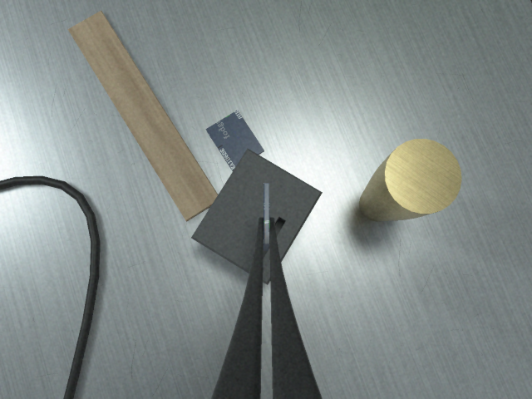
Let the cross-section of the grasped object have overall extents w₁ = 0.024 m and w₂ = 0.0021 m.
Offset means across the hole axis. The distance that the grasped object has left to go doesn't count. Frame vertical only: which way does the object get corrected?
Toward the bottom

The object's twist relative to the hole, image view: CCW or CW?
CCW

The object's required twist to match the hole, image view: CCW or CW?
CW

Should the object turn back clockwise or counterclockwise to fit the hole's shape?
clockwise

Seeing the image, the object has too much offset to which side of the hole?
The left

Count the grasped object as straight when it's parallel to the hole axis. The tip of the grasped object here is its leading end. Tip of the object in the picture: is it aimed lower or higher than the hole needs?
lower
